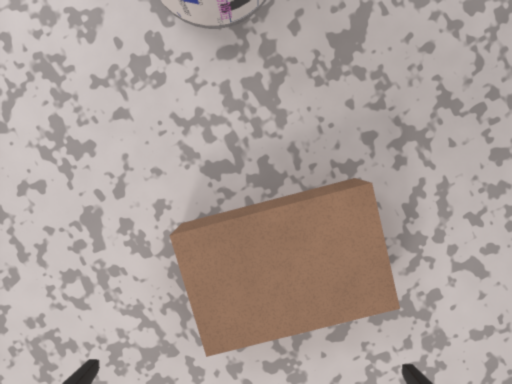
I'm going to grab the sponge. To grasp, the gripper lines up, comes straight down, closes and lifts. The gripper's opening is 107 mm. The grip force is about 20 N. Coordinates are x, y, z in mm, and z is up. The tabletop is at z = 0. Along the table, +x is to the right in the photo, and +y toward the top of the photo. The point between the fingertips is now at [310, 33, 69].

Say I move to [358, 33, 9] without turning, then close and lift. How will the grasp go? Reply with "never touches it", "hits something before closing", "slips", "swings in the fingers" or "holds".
hits something before closing

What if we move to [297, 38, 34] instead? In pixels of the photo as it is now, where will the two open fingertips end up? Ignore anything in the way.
[104, 305] and [339, 309]
